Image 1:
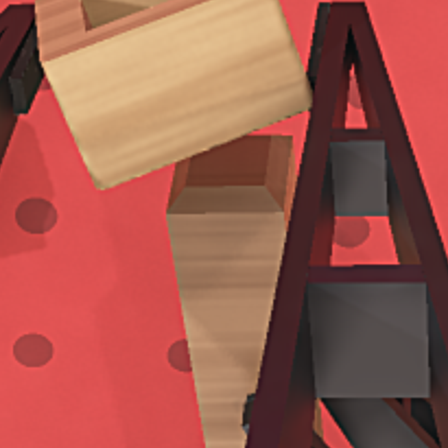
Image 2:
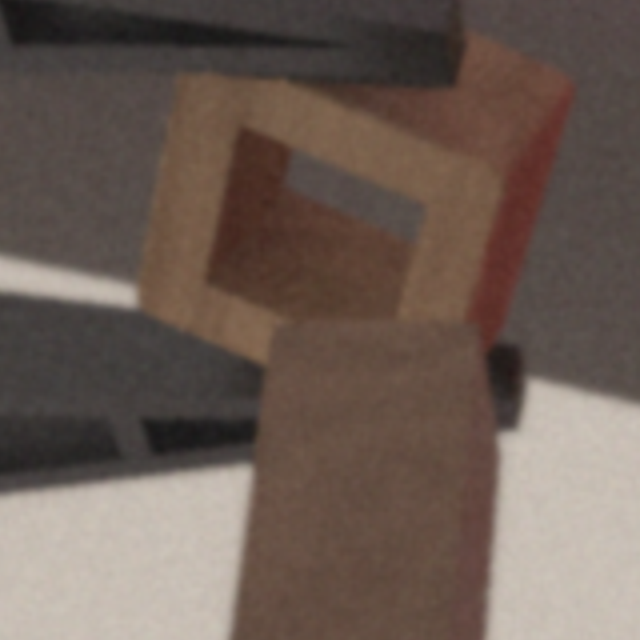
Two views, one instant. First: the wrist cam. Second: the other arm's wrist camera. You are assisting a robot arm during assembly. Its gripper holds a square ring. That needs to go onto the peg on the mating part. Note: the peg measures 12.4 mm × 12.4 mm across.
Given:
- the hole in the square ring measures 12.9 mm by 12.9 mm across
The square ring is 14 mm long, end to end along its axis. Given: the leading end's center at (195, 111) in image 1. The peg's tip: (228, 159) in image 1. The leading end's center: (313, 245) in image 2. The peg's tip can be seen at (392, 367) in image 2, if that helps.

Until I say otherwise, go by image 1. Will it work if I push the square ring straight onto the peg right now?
Not yet. Tilt the square ring's back end 13° right and 18° to the near side, pivoting on its leading end. Roll it 18° clockwise, as seen from its back end. Move the square ring 3 mm right and 6 mm to the far side. Then slide it straight on.

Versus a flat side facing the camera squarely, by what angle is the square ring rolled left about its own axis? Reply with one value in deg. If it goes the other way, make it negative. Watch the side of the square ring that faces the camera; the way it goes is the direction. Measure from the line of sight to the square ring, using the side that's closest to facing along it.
1

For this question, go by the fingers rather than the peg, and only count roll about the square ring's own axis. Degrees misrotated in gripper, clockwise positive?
-16°

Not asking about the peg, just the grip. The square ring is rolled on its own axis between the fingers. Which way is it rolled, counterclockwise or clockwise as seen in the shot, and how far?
Counterclockwise, 16°
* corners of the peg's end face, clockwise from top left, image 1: (194, 135), (271, 134), (264, 185), (184, 186)
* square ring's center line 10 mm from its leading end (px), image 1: (159, 21)
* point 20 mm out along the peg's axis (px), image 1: (208, 8)
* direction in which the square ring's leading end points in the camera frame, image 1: [0.28, 0.88, 0.38]
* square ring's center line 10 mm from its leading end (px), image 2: (370, 173)
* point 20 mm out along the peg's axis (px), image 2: (417, 140)
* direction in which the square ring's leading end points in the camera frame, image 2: [-0.24, 0.62, -0.75]
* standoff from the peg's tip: 12 mm
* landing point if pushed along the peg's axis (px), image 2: (295, 384)
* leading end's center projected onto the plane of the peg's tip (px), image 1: (209, 200)

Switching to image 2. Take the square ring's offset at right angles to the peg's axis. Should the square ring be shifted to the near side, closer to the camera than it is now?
Yes

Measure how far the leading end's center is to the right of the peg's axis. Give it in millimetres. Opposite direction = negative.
-6

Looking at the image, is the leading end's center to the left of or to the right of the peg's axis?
left
